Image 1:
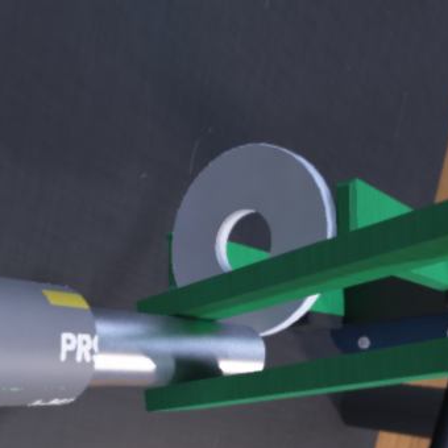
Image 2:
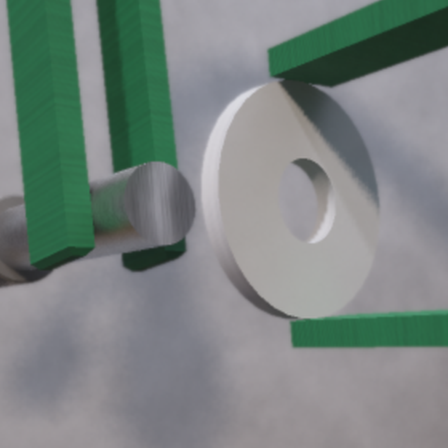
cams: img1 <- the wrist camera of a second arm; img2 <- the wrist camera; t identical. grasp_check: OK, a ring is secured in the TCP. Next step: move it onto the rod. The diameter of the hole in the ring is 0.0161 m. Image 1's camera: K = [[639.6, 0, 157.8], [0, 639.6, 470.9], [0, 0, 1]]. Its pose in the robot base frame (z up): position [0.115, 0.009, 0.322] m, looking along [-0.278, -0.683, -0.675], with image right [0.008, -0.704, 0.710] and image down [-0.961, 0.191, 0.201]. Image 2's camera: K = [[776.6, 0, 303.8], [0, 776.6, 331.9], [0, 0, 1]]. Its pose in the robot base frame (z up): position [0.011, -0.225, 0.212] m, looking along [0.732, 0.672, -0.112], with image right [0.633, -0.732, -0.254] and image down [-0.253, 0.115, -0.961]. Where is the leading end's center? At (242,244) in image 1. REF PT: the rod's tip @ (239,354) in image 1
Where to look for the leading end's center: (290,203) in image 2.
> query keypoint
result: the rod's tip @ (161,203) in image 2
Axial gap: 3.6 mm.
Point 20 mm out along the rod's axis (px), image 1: (280,356)
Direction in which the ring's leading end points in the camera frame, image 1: [-0.63, 0.18, -0.76]
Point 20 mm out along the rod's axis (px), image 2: (231,185)
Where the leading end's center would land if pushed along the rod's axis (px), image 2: (277,206)
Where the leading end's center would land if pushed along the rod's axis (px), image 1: (234,241)
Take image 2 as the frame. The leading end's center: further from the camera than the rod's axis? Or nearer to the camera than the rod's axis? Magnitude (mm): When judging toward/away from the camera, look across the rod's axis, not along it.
Further, 26 mm
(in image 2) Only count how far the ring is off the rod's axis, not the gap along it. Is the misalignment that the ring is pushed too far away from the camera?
Yes
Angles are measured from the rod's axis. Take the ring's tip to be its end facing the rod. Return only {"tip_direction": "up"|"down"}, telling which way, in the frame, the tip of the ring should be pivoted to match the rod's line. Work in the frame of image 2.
{"tip_direction": "down"}
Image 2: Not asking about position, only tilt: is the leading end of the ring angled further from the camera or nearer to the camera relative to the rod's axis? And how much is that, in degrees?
Nearer, 4 degrees
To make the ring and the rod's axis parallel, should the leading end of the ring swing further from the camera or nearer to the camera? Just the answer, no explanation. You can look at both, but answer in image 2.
Further
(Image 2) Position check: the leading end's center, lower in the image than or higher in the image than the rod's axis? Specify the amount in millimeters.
Lower, 5 mm
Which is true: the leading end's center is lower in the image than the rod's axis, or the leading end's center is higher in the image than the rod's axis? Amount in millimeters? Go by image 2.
Lower, 5 mm
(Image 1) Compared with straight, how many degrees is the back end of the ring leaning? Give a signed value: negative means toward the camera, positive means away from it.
+2°
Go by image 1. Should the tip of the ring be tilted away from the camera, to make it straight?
Yes
